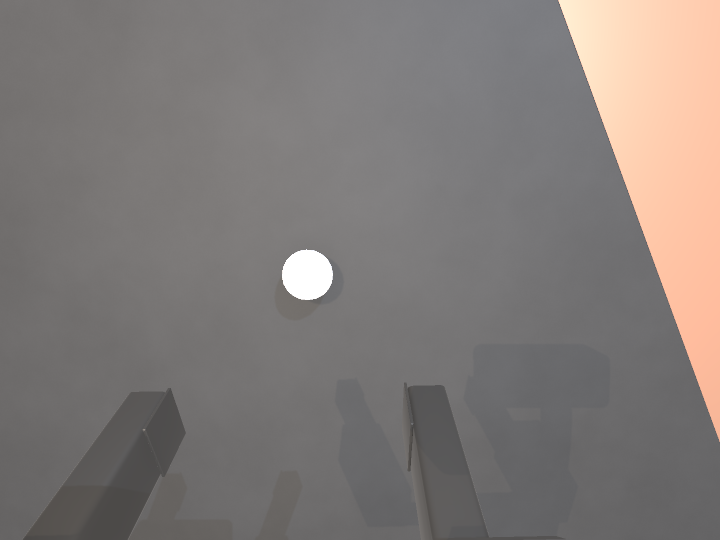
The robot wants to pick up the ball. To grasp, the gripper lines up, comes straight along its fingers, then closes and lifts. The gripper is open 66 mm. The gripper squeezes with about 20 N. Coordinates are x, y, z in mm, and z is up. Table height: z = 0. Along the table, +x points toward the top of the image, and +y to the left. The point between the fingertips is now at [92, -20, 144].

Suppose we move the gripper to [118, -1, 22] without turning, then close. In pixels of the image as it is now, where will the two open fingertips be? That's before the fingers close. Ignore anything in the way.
[242, 271] and [348, 269]

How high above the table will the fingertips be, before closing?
22 mm

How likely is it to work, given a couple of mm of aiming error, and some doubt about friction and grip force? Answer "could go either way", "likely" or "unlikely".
could go either way
